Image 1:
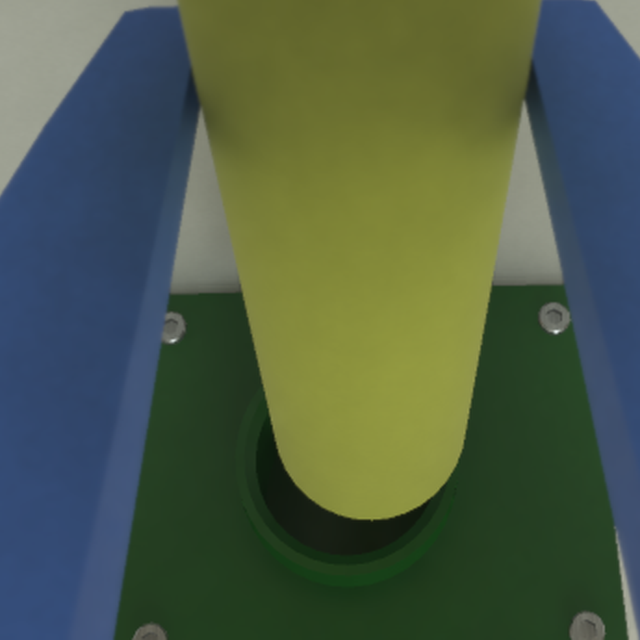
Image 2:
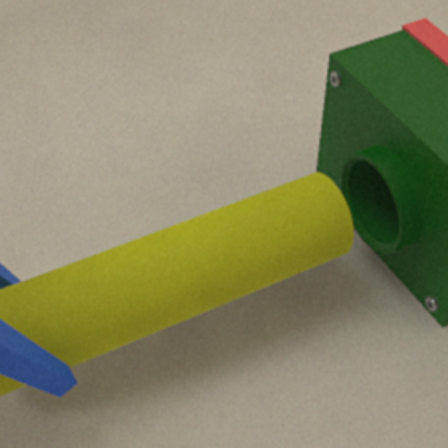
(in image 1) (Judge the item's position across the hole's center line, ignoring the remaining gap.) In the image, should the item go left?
Yes
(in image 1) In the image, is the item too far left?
No
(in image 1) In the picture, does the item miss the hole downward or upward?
It misses upward in the picture.
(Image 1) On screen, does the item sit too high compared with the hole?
Yes
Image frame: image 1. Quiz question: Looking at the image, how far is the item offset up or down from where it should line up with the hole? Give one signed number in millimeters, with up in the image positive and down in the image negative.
+1.5 mm
